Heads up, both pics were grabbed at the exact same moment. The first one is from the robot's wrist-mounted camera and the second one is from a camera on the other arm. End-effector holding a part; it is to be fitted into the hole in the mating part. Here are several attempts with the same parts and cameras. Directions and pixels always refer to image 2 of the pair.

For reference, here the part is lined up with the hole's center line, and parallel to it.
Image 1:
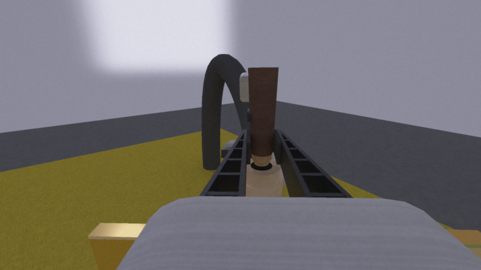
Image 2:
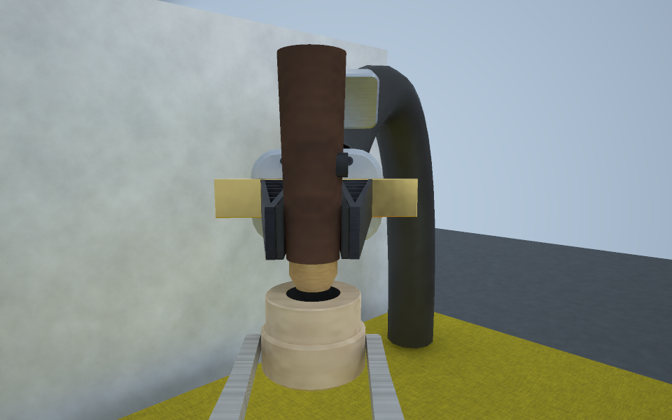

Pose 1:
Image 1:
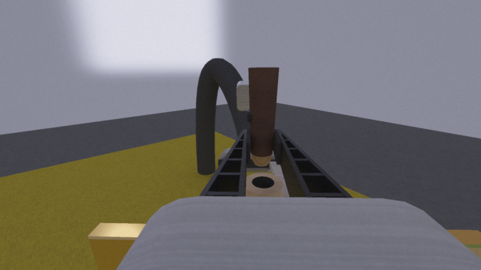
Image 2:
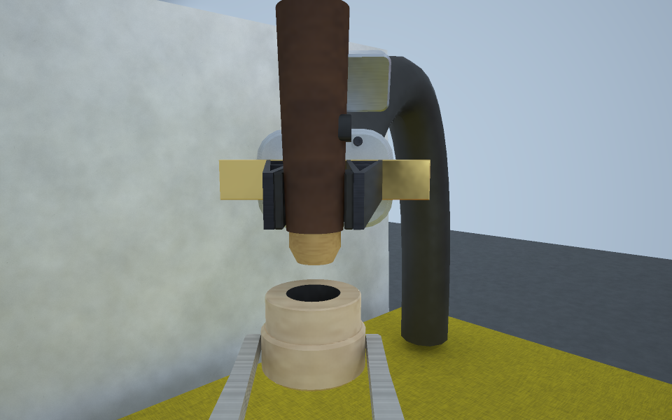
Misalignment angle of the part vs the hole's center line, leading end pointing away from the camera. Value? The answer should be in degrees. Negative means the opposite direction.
-1.1
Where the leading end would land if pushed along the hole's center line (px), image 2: [315, 300]
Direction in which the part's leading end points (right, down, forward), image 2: [0.00, 0.99, 0.11]

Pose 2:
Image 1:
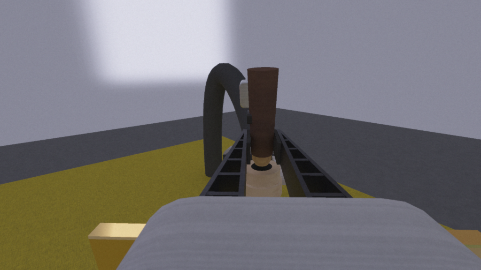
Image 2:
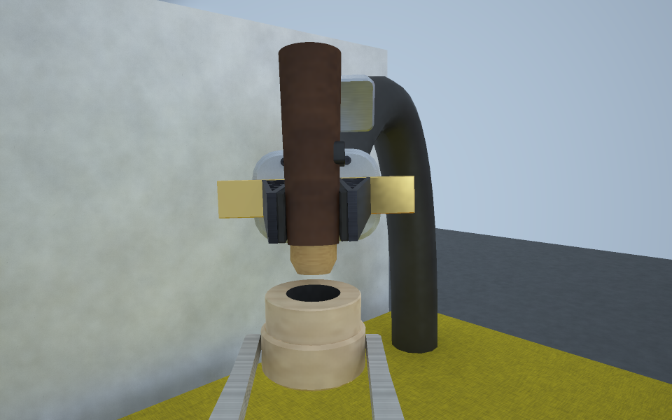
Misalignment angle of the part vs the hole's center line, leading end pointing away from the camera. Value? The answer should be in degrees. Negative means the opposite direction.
-7.5
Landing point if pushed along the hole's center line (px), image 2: [313, 288]
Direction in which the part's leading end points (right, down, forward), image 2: [0.02, 1.00, 0.00]

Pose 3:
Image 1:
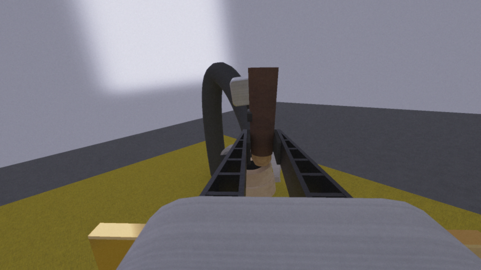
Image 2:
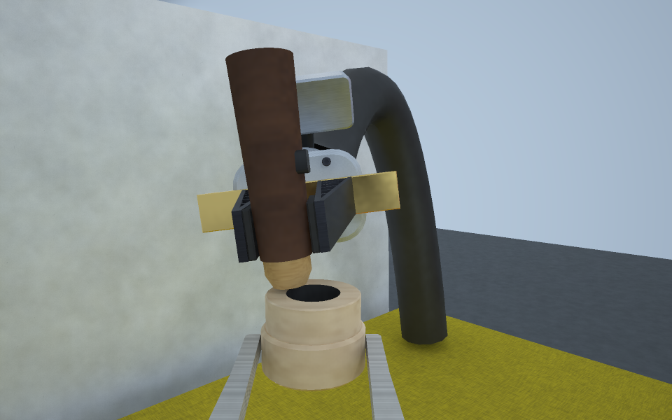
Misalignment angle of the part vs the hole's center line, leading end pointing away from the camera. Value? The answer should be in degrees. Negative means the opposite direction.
-1.6
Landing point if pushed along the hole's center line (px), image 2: [290, 290]
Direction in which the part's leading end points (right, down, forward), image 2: [0.12, 0.99, 0.11]

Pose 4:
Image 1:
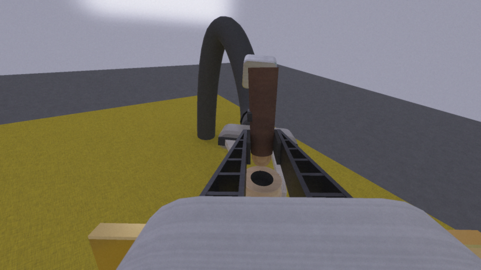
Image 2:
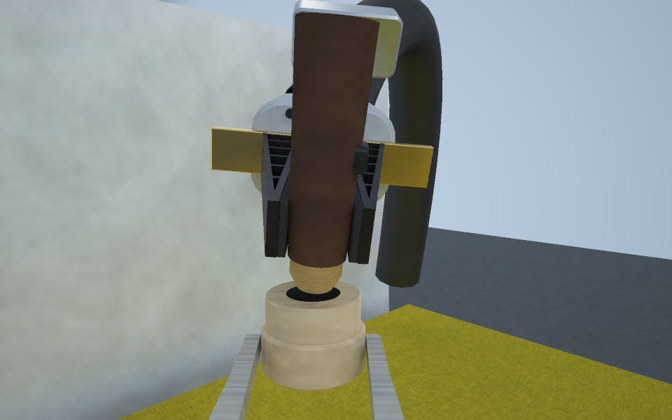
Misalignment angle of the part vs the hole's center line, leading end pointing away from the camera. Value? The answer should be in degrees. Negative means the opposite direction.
10.6
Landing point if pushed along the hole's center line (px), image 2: [314, 304]
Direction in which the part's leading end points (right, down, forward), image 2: [-0.09, 0.95, 0.30]
